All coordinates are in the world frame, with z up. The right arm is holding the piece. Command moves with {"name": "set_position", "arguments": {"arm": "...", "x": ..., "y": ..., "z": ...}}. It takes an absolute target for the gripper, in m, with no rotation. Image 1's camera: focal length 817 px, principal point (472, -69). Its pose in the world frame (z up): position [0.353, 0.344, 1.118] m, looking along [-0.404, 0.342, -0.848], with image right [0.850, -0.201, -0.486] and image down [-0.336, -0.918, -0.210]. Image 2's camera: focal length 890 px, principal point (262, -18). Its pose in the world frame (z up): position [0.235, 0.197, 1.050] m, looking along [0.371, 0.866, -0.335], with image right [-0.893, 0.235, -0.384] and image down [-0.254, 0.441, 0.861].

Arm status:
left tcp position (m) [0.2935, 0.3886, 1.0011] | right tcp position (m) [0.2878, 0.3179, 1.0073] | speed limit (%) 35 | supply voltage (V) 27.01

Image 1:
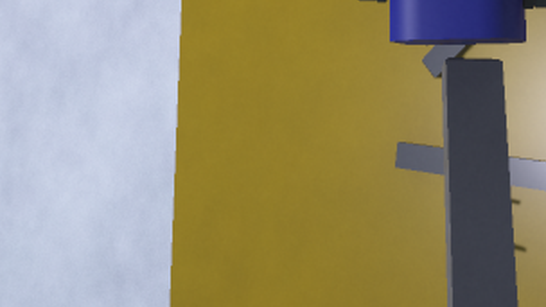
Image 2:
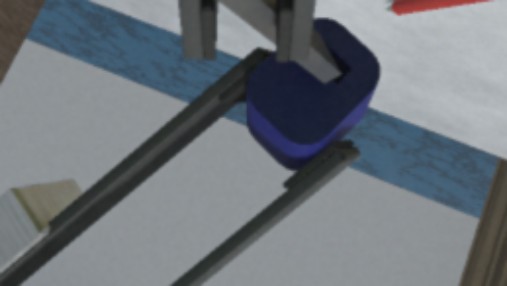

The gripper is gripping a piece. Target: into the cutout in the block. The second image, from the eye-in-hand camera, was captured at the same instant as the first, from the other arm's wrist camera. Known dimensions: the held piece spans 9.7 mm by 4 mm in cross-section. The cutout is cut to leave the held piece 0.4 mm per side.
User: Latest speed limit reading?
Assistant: 35%
